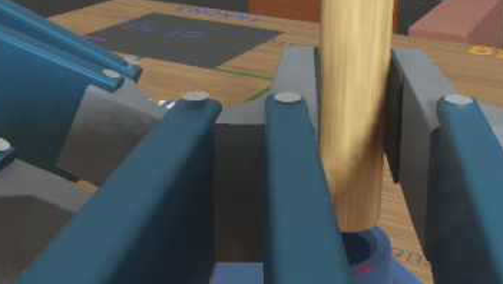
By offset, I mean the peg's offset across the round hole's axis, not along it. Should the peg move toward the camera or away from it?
toward
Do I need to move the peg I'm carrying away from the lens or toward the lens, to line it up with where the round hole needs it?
I need to move it toward the lens.
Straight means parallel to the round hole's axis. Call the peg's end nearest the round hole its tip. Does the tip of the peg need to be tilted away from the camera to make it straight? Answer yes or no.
no
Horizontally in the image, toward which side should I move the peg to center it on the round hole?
The left.
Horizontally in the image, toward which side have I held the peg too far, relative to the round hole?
The right.
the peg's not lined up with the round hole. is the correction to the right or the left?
to the left
